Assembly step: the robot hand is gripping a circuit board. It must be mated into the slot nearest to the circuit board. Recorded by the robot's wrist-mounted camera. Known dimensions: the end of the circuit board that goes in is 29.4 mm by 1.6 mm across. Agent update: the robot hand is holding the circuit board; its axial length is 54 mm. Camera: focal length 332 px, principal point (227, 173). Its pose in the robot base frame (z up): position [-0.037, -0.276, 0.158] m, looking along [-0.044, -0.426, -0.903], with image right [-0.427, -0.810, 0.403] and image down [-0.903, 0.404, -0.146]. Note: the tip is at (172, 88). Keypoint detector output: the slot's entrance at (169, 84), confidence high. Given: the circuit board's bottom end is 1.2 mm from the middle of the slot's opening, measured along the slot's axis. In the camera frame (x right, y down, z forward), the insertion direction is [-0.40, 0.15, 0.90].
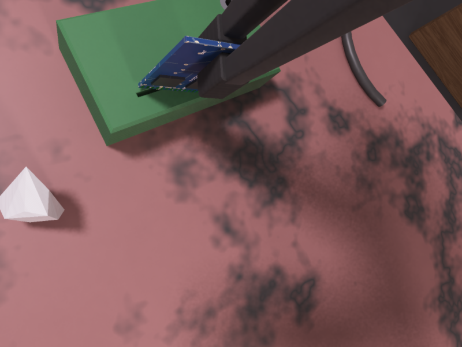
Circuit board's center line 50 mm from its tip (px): (227, 50)
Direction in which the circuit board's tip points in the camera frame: [-0.47, 0.00, 0.88]
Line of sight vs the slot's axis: 27.1°
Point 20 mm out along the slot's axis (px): (182, 63)
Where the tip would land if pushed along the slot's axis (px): (171, 89)
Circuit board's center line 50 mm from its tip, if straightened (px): (216, 24)
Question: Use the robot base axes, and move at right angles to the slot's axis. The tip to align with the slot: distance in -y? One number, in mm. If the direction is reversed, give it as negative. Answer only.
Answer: -0.1
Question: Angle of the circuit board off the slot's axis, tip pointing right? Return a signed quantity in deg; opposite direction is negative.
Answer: -4.6
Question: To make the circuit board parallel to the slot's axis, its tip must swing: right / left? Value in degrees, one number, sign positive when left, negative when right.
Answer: -4.6
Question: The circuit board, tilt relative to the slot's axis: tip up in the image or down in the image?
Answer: Up
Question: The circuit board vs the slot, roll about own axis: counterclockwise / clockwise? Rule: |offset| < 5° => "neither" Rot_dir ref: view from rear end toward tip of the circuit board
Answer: Clockwise
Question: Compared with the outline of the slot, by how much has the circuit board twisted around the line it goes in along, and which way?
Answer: Clockwise, 21.7°.
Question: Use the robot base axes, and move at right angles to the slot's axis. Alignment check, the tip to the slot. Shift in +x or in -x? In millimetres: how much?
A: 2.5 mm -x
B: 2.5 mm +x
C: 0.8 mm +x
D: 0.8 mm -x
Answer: B
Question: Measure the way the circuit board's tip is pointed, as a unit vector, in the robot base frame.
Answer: [0.16, 0.00, -0.99]
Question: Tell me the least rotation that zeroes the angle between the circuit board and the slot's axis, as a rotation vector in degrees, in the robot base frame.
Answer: [0, 9, 0]
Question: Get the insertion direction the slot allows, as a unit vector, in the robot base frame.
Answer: [0.00, 0.00, -1.00]
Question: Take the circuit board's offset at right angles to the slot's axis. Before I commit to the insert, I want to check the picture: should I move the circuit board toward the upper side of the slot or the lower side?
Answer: Move it toward the upper side in the picture.
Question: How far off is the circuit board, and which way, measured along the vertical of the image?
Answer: 2.2 mm toward the bottom
